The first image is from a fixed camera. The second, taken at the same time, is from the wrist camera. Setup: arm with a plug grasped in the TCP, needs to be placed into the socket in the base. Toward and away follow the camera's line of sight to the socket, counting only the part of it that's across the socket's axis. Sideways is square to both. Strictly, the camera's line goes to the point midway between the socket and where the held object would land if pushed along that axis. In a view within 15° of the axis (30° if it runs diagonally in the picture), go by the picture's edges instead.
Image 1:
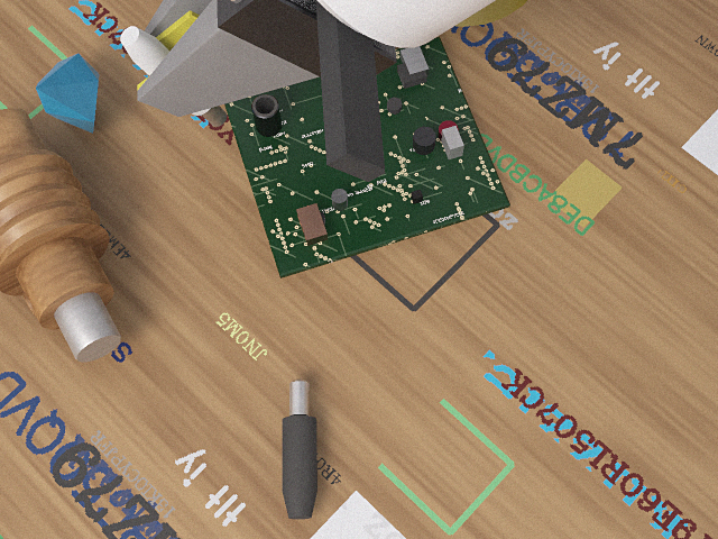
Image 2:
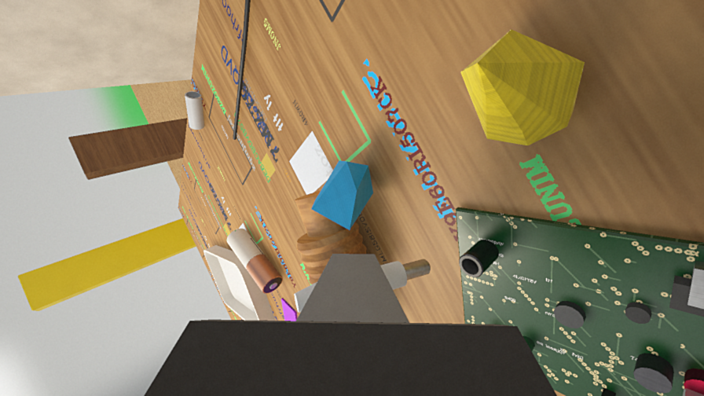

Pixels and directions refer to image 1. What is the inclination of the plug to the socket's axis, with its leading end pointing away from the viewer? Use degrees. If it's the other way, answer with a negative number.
-6

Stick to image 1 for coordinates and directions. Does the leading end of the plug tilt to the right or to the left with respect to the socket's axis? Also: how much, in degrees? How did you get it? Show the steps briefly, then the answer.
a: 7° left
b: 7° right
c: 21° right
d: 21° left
Leading end at [220, 119]
30 mm back along its center line: [165, 68]
If it were straight, that would be at [204, 64]
The difference has a component of 39.4 px to the left
At about 3.71 px/mm, that's 39.4 / 3.71 = 10.6 mm
Its back end leans asin(10.6 / 30) = 21° that way, so its leading end points to the right
Final answer: c

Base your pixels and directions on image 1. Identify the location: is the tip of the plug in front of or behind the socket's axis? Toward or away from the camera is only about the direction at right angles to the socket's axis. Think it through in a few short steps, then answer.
Image 1: leading end at [220, 119], socket at [264, 105]
Image 2: leading end at [427, 265], socket at [470, 266]
Let g be the gap along the axis, d the offset away from image 1's camera, and s the offset to the right in image 1
s ≈ -14.0 mm
In image 1 it looks -1.6 mm out along the axis: 0.51 g + 0.86 d + 0.04 s = -1.6
In image 2 it looks 10.3 mm out along the axis: 0.67 g - 0.61 d - 0.41 s = 10.3
Solving: g = 3.7 mm, d = -3.4 mm
Final answer: in front

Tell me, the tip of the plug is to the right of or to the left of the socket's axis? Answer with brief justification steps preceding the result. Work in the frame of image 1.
Leading end at [220, 119], socket at [264, 105]
Gap along the axis ≈ 3.6 mm
Pushed straight in, it lands at [221, 125]
Its miss has a component of 46.6 px to the left
Scale that way ≈ 3.33 px/mm
Offset = 46.6 / 3.33 = 14.0 mm
Final answer: left
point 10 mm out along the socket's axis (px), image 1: [261, 88]
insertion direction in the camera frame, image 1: [0.02, 0.37, 0.93]
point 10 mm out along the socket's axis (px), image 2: [453, 281]
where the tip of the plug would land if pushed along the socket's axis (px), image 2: [433, 261]

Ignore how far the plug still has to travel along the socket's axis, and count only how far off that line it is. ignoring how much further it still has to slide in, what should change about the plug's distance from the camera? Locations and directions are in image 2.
make it closer

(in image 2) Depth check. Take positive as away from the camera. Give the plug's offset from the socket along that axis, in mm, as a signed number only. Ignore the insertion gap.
+11.2
